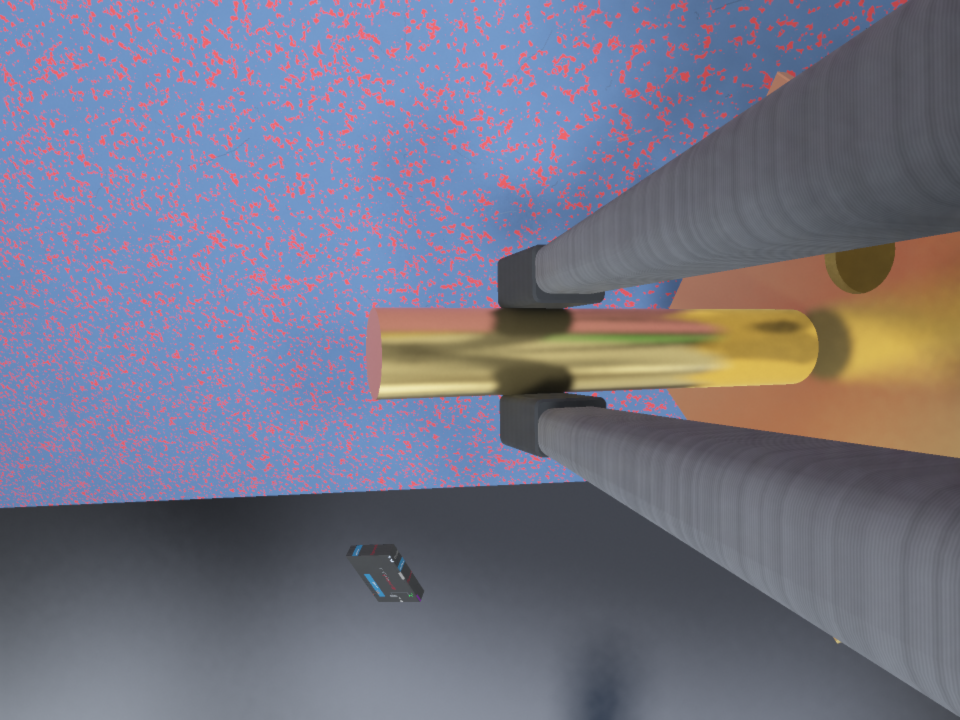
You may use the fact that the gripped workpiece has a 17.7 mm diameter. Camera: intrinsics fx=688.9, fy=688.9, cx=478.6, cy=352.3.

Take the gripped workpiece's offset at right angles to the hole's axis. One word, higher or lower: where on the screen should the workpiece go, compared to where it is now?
higher
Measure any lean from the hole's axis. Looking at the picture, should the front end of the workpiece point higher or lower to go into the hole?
higher
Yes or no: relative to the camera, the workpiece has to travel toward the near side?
Yes
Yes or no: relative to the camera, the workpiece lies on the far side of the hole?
Yes
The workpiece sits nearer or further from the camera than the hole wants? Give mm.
Further, 15.1 mm.
